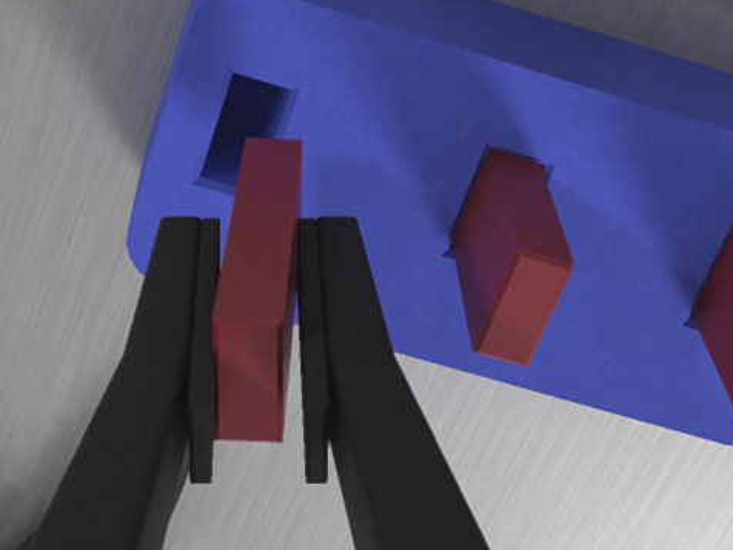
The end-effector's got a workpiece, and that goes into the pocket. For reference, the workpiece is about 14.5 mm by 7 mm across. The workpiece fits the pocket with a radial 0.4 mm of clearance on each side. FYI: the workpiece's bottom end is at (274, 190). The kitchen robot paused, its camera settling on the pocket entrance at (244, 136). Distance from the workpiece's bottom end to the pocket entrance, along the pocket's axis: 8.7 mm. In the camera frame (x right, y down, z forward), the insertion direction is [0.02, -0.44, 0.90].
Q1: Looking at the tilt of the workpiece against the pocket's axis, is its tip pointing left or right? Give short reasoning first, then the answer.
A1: Tip at (274, 190)
30 mm back along its center line: (257, 312)
If it were straight, that would be at (269, 311)
The difference has a component of 12.4 px left
At about 9.37 px/mm, that's 12.4 / 9.37 = 1.3 mm
Its tail end leans asin(1.3 / 30) = 2° that way, so its tip points right
Final answer: Right

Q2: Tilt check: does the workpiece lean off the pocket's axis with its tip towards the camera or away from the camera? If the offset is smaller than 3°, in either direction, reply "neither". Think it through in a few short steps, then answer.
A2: If it were straight, the workpiece would be seen about 26° from end-on
It's seen about 26° from end-on
Its tail end leans 26 - 26 = 0°
Final answer: neither

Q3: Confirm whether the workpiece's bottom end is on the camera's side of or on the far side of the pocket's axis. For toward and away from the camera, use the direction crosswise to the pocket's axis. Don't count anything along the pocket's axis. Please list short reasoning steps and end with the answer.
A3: Tip at (274, 190), pocket at (244, 136)
Gap along the axis ≈ 8.7 mm
Pushed straight in, it lands at (275, 161)
Its miss has a component of 22.8 px away from the camera
Scale that way ≈ 7.11 px/mm
Offset = 22.8 / 7.11 = 3.2 mm
Final answer: Far side

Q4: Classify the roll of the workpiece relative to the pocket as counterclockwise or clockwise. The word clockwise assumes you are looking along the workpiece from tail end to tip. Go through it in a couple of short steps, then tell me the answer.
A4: Across its tip, its midline runs from (250, 189) to (297, 191)
Matched to the pocket, that would run from (251, 183) to (296, 197)
So it's rolled about 17° counterclockwise
Final answer: Counterclockwise

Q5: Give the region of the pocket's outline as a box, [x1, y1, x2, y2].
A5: [199, 74, 291, 196]

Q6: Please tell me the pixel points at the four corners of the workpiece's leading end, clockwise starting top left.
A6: (250, 140), (298, 141), (297, 238), (251, 237)

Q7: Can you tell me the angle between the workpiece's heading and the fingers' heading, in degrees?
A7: 4°
